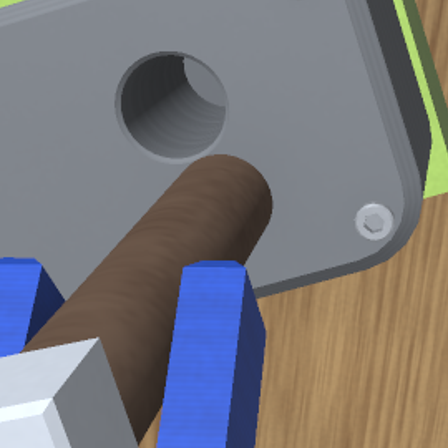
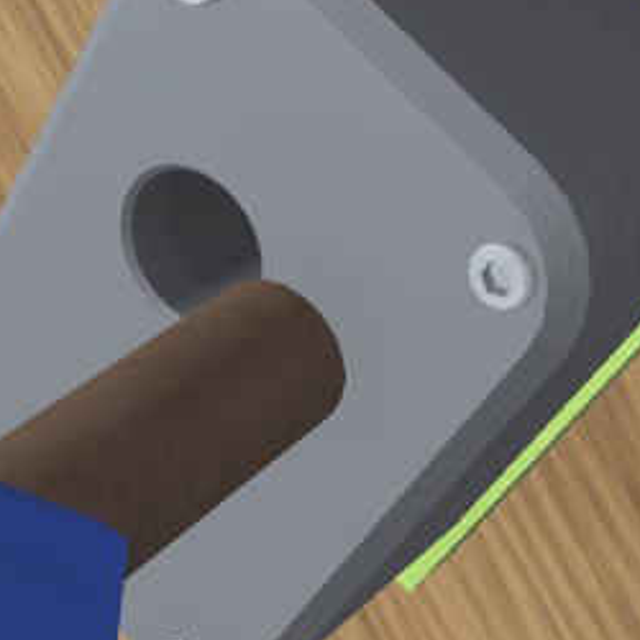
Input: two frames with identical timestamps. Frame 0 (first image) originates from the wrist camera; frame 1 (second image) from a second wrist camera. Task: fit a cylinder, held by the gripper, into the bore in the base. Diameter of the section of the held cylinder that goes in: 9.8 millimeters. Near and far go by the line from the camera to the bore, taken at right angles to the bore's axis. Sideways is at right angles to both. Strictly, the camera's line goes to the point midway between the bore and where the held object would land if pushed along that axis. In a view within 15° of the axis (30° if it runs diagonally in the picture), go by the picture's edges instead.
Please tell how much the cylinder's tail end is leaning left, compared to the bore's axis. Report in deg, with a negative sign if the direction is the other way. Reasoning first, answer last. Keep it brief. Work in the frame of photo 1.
Leading end at [225, 198]
30 mm back along its center line: [129, 330]
If it were straight, that would be at [139, 313]
The difference has a component of 11.3 px left
At about 13.4 px/mm, that's 11.3 / 13.4 = 0.8 mm
Its tail end leans asin(0.8 / 30) = 2° that way, so its leading end points right
Answer: 2
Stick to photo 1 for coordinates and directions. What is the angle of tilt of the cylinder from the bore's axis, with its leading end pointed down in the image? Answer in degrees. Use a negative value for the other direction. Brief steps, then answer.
Leading end at [225, 198]
30 mm back along its center line: [129, 330]
If it were straight, that would be at [139, 313]
The difference has a component of 16.7 px down in the image
At about 12.65 px/mm, that's 16.7 / 12.65 = 1.3 mm
Its tail end leans asin(1.3 / 30) = 2° that way, so its leading end points up in the image
Answer: -2
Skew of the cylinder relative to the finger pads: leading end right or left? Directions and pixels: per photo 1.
Right
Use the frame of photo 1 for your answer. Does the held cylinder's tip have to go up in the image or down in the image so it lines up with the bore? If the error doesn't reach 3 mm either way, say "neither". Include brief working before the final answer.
Leading end at [225, 198], bore at [171, 108]
Gap along the axis ≈ 3.3 mm
Pushed straight in, it lands at [232, 189]
Its miss has a component of 80.7 px down in the image
Scale that way ≈ 9.63 px/mm
Offset = 80.7 / 9.63 = 8.4 mm
Answer: Up
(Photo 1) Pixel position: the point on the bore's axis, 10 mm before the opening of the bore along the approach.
[143, 130]
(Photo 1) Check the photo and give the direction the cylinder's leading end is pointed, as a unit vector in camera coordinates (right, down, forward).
[0.07, -0.30, 0.95]
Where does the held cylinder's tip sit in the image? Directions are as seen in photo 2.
[286, 347]
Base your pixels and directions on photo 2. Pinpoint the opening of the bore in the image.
[190, 251]
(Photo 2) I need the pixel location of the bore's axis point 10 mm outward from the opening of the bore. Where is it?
[85, 306]
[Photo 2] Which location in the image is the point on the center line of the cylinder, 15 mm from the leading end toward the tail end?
[126, 463]
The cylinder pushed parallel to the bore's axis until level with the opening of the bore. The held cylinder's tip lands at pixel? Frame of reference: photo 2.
[317, 327]
